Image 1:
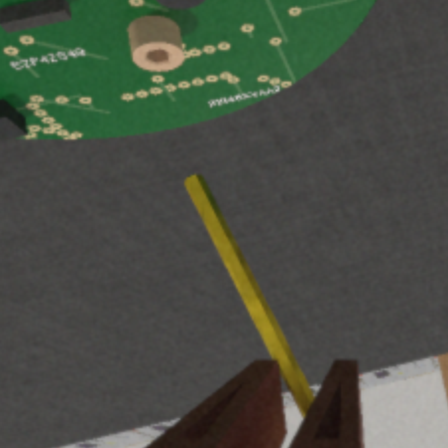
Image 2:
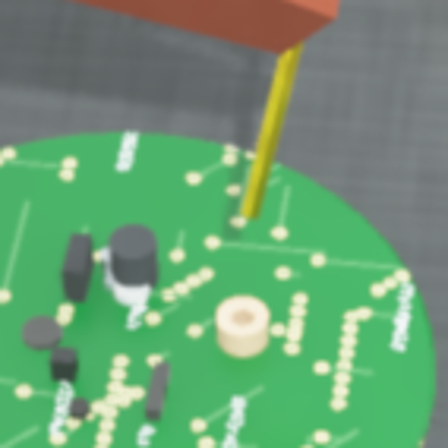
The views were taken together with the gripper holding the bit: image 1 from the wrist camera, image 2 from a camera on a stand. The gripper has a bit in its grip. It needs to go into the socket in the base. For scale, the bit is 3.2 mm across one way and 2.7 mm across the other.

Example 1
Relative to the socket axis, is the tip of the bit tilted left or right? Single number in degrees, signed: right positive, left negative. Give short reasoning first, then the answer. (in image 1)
Tip at (192, 177)
30 mm back along its center line: (279, 349)
If it were straight, that would be at (224, 361)
The difference has a component of 57.6 px right
At about 6.81 px/mm, that's 57.6 / 6.81 = 8.5 mm
Its tail end leans asin(8.5 / 30) = 16° that way, so its tip points left
Answer: -16

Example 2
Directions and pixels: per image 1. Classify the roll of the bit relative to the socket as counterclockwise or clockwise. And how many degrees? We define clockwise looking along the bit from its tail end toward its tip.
Can't tell exactly from this view: probably between 26 degrees clockwise and 11 degrees counterclockwise. A closer look or another angle would help.

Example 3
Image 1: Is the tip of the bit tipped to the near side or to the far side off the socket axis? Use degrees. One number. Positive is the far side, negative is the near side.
-7

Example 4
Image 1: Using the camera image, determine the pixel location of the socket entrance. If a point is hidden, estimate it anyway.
(158, 57)

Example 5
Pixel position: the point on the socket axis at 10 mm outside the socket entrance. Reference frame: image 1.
(168, 113)

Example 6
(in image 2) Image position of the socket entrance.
(242, 316)

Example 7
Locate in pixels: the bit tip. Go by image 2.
(250, 214)

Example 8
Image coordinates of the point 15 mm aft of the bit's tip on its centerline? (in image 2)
(271, 130)

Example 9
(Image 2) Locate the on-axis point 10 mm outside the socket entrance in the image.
(240, 272)

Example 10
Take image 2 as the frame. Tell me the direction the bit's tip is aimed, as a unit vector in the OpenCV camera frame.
[-0.24, 0.77, 0.59]

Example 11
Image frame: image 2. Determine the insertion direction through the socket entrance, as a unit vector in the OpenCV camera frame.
[-0.03, 0.64, 0.77]

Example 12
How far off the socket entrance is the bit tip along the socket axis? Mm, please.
20.9 mm

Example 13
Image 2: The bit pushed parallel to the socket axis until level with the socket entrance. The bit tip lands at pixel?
(252, 308)

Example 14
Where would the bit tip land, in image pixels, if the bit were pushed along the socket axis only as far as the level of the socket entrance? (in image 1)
(172, 59)

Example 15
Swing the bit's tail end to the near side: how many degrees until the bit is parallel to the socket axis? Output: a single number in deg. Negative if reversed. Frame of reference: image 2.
+12

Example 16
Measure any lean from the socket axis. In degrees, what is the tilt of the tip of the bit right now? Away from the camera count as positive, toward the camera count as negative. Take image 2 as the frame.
-12°
